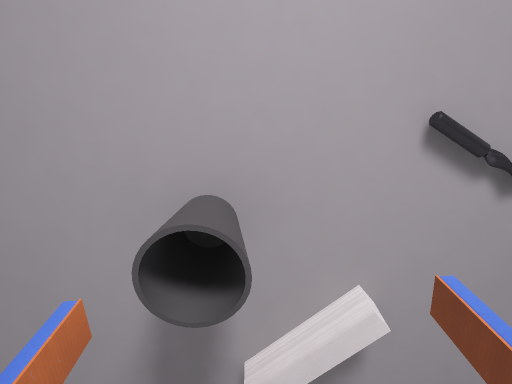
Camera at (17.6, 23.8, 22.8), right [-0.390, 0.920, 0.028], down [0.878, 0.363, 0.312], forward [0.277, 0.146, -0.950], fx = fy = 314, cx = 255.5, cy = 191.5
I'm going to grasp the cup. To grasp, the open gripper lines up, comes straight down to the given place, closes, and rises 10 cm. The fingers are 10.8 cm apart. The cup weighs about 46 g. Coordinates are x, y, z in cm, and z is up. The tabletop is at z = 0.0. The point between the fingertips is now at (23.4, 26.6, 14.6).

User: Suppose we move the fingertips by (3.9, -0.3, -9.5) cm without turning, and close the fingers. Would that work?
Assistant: Yes

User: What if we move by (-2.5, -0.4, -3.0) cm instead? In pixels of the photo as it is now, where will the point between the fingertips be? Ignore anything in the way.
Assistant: (273, 199)

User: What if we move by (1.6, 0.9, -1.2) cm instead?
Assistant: (264, 325)

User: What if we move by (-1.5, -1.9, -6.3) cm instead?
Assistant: (230, 182)

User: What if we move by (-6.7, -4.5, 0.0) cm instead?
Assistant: (196, 24)

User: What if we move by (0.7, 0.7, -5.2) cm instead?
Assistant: (264, 251)

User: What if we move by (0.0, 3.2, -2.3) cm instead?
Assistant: (331, 292)

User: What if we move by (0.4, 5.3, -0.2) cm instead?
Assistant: (396, 357)
